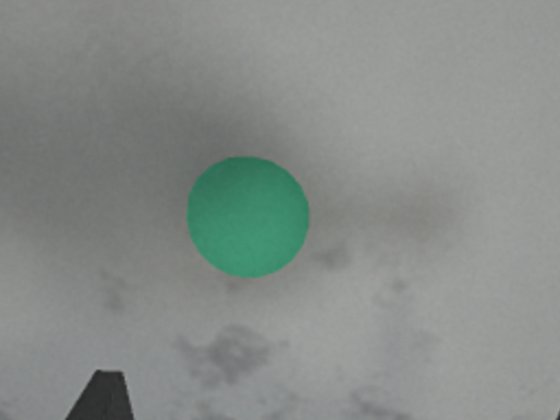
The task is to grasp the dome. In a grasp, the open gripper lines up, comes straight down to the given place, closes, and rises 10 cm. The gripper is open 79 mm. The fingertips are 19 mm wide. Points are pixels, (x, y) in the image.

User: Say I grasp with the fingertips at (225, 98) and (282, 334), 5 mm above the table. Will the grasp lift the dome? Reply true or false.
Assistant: true
